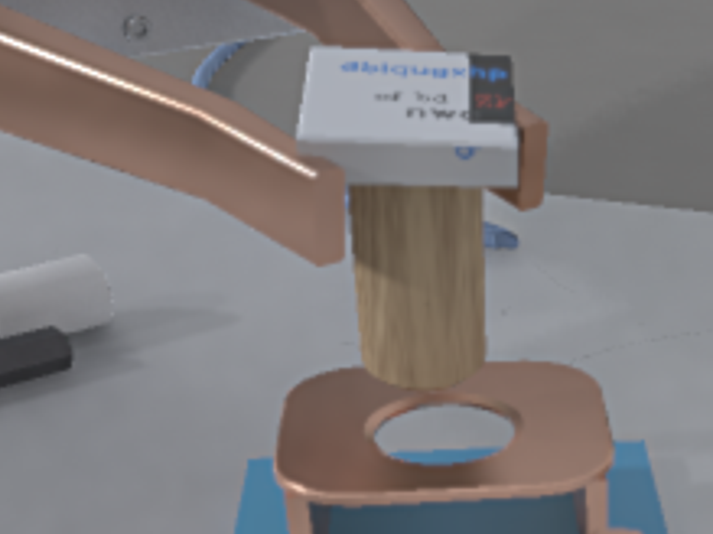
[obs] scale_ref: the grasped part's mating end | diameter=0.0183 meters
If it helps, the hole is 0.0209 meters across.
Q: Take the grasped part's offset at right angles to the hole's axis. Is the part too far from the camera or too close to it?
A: Too far from the camera, by 3.8 mm.
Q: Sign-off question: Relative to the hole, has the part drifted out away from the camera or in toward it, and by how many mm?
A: Out away from the camera, 3.8 mm
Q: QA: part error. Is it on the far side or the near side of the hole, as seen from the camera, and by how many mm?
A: Far side, 3.8 mm
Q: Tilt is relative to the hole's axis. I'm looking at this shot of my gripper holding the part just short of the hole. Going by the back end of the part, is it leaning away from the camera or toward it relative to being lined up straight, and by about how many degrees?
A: Toward the camera, 10°
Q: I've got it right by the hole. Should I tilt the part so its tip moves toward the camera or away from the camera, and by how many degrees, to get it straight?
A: Tip toward the camera, 10°
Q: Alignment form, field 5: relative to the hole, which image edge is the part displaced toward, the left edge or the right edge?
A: Left edge
